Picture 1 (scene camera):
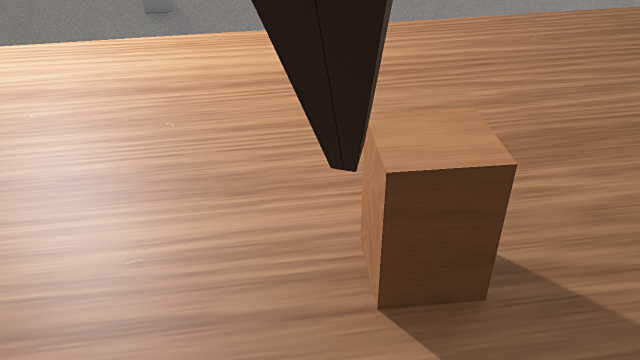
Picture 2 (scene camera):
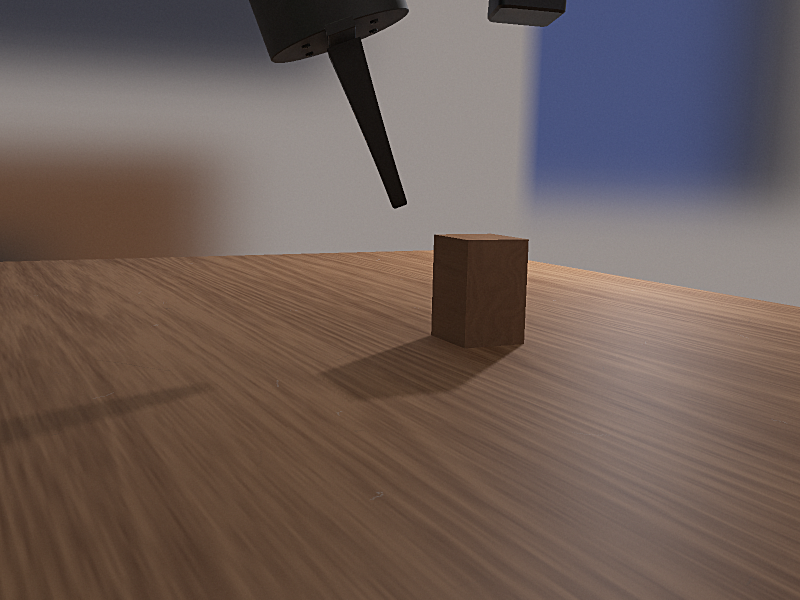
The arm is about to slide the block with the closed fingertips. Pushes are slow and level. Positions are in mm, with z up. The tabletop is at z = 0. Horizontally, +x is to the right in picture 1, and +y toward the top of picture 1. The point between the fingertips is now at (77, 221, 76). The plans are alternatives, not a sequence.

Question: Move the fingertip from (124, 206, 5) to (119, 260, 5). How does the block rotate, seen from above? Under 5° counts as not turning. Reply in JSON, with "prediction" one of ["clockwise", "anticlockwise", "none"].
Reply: {"prediction": "anticlockwise"}

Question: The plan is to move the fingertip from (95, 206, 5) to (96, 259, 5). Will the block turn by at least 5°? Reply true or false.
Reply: true

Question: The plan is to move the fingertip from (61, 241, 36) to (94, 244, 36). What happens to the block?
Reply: It slides, and turns counterclockwise by about 15° (seen from above).

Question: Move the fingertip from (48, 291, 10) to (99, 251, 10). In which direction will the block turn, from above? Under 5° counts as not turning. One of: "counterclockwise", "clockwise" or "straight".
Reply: counterclockwise

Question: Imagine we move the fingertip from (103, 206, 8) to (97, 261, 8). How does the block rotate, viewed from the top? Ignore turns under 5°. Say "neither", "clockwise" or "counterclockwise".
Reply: clockwise

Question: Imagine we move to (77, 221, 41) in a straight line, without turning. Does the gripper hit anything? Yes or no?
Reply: No

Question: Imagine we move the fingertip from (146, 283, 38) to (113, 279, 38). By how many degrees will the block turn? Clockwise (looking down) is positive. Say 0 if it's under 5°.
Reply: -32

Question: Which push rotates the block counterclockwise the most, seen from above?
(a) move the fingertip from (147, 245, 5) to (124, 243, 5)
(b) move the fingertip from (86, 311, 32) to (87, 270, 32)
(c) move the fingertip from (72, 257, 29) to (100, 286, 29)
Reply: (b)
